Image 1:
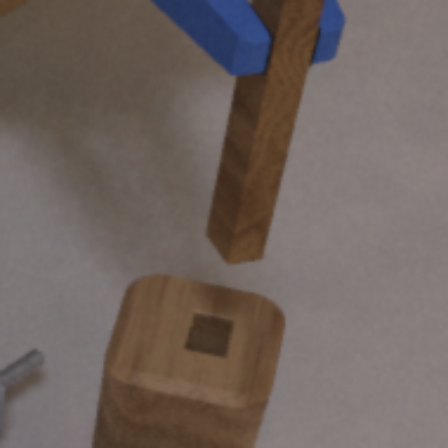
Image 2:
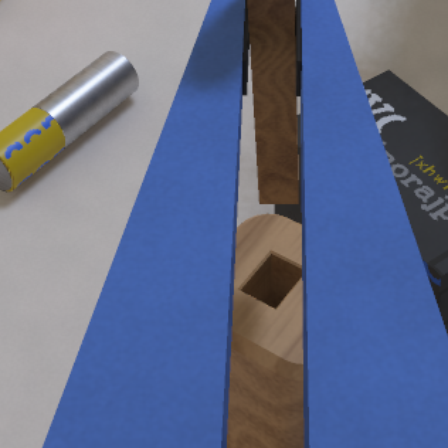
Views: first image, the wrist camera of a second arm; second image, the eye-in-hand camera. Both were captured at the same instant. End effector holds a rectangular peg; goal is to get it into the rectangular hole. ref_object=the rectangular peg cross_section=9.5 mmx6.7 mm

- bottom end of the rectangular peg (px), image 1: (233, 248)
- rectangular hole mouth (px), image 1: (209, 333)
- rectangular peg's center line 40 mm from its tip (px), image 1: (281, 26)
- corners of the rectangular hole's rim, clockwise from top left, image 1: (194, 310), (234, 319), (225, 356), (185, 347)
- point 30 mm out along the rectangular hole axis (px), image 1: (239, 207)
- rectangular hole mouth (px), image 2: (273, 279)
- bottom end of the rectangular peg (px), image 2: (279, 183)
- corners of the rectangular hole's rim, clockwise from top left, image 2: (271, 252), (306, 269), (275, 307), (240, 288)
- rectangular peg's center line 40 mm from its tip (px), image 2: (272, 13)
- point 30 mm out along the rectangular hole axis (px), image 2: (276, 161)
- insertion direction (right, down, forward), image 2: [-0.02, 0.79, 0.62]
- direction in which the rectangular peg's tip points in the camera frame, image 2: [0.03, 0.72, 0.69]
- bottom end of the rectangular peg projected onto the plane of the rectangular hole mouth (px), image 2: (276, 270)
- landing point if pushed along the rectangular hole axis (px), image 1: (210, 341)
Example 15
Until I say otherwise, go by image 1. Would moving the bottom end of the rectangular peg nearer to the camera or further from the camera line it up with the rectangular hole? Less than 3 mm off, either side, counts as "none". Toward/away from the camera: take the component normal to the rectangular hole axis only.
none
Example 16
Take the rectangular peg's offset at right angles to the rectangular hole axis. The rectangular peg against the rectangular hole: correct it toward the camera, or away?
away
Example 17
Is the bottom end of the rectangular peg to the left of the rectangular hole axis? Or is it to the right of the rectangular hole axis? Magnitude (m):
right, 0.0006 m
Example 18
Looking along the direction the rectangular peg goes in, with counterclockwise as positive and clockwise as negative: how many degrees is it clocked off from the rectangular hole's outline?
32°
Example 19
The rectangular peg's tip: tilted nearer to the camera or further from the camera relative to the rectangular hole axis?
nearer
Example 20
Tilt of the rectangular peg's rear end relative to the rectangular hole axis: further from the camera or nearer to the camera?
further
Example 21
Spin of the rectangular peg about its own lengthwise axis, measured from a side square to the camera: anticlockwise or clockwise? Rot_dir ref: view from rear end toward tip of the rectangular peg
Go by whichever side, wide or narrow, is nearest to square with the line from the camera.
anticlockwise
